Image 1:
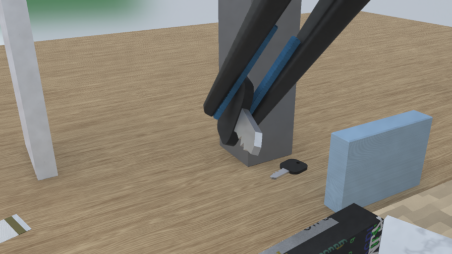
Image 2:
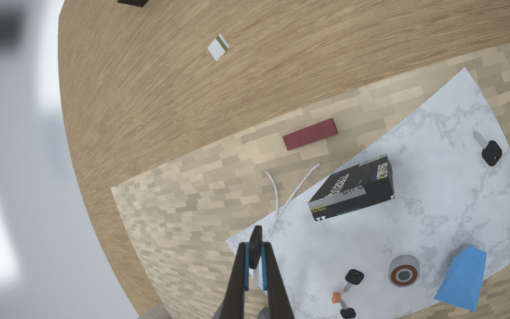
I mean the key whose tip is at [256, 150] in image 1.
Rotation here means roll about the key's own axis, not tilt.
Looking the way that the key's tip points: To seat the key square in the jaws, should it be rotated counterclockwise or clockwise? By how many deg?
Counterclockwise, 13°

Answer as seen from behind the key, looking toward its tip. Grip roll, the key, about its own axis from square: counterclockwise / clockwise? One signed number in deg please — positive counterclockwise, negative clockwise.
-13

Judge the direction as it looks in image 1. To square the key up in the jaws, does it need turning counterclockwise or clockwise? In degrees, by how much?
Clockwise, 13°

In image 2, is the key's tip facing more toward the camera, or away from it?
Away
